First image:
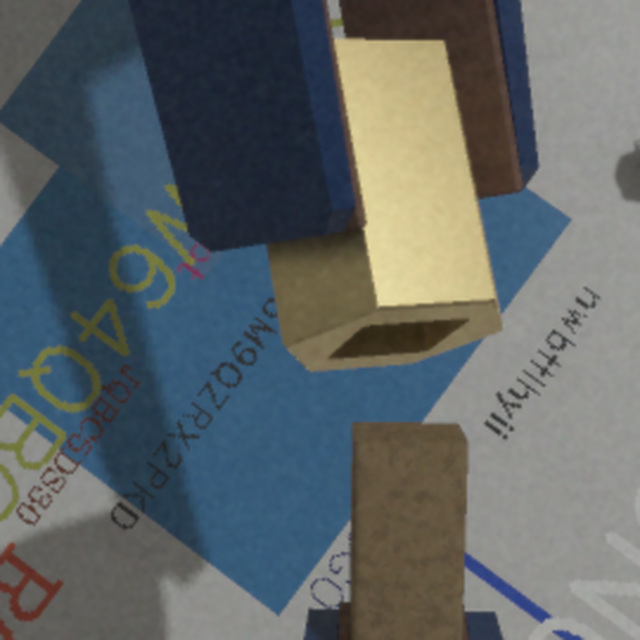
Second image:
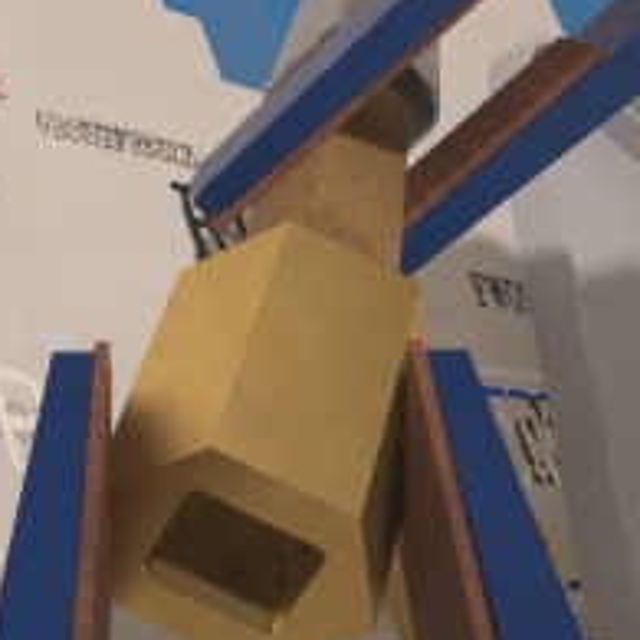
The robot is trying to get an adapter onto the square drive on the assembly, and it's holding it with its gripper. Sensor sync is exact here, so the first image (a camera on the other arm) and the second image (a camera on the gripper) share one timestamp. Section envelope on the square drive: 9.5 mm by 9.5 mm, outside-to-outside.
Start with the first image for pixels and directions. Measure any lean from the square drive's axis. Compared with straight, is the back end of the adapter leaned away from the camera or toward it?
Away from the camera
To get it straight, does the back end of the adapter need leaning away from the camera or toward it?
Toward the camera
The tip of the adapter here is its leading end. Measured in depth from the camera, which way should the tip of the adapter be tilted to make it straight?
Away from the camera
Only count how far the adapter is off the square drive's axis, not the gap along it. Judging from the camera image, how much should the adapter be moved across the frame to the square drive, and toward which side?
1 mm toward the right
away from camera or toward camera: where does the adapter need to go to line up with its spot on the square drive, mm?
toward camera, 1 mm
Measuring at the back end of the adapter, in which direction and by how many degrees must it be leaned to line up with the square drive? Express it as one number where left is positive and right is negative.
-11°
